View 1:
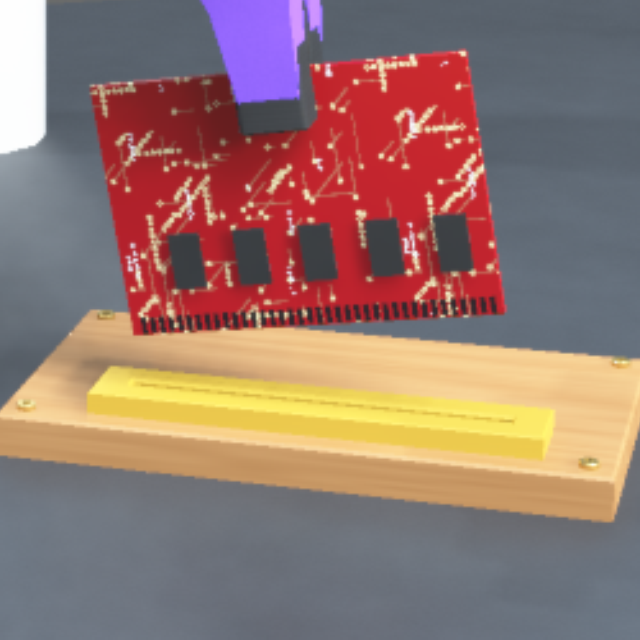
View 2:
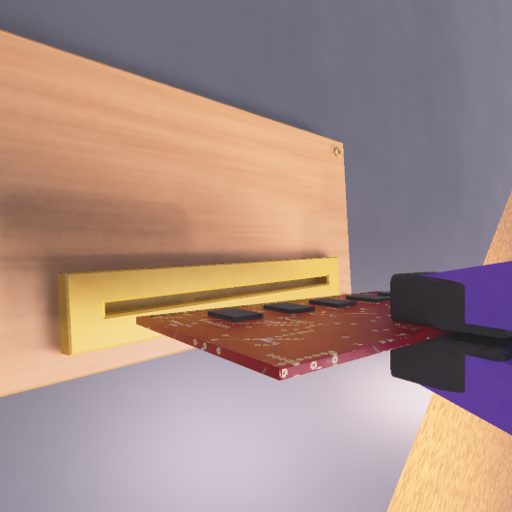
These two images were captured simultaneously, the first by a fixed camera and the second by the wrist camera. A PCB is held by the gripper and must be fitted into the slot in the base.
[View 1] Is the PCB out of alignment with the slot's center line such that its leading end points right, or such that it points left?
right

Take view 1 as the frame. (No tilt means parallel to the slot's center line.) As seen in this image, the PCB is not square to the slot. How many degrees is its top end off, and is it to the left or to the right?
10 degrees, to the left

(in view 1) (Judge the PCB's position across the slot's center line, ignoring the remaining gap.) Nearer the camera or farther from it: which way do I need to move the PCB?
Farther from it.

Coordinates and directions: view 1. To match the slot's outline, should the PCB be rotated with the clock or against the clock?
against

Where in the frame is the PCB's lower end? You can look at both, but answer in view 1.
(315, 324)

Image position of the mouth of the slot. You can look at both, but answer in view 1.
(318, 400)

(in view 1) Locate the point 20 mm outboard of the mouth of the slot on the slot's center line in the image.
(319, 308)

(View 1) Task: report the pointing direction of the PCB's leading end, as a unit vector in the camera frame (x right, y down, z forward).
[0.18, 0.96, 0.20]

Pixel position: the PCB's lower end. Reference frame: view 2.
(286, 303)

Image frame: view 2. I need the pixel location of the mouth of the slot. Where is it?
(246, 290)

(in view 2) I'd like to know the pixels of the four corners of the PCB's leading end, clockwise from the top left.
(144, 315), (374, 291), (374, 295), (144, 322)

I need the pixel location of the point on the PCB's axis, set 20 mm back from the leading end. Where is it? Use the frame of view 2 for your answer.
(332, 310)

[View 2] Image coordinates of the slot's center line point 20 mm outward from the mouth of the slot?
(292, 290)

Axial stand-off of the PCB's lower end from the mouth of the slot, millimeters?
18 mm

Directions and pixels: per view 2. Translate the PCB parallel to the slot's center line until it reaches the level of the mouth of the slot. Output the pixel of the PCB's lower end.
(246, 301)

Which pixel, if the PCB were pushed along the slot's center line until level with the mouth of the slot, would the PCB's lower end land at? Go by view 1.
(314, 405)
